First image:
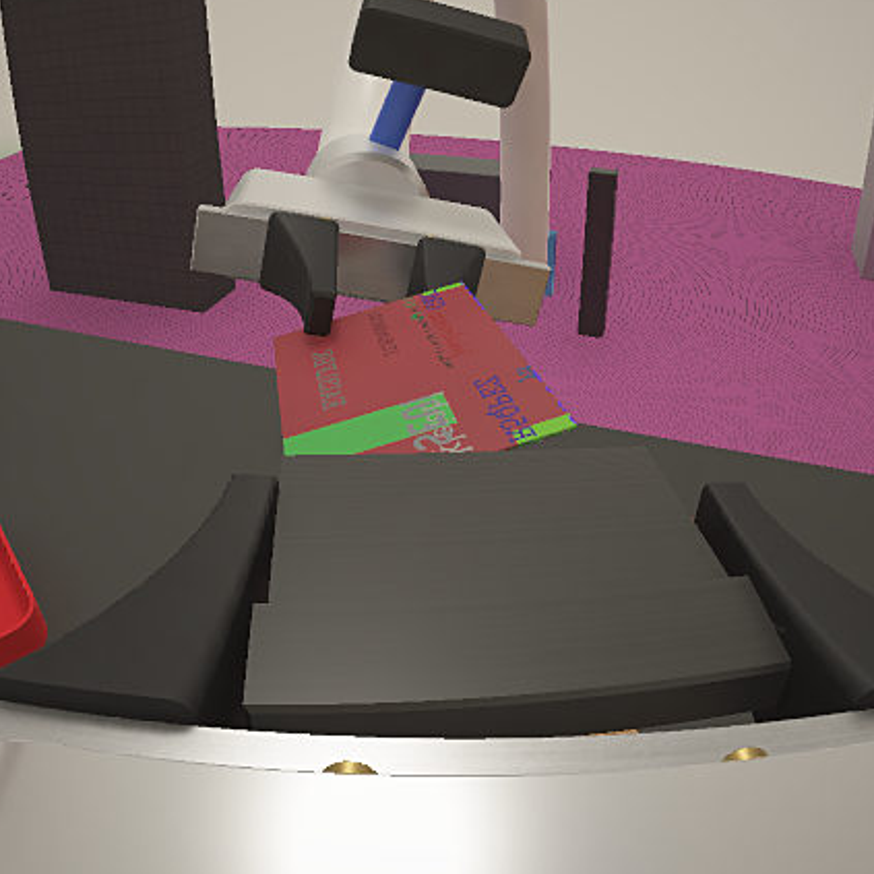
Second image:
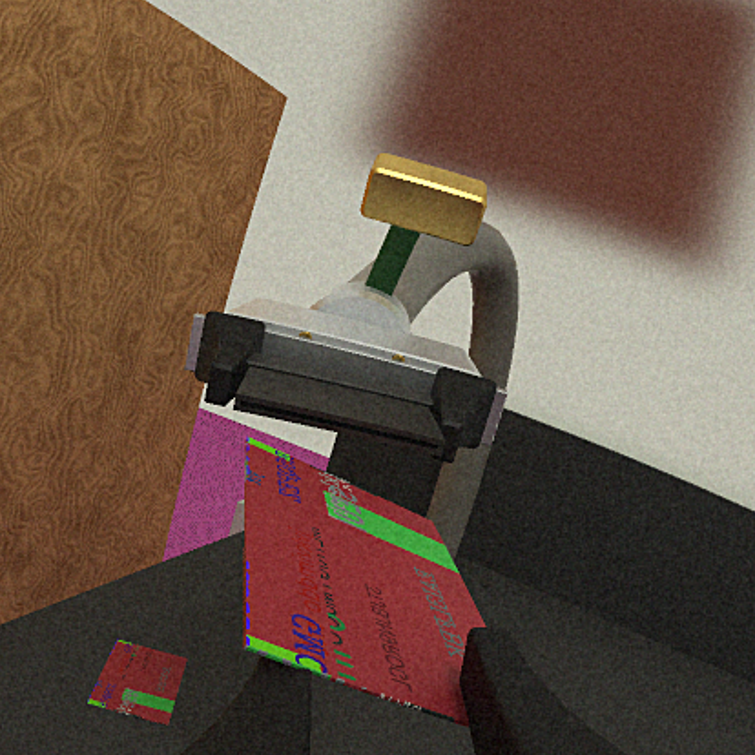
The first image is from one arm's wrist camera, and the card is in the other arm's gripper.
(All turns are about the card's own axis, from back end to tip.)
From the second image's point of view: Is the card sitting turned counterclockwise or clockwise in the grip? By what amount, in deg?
25° clockwise
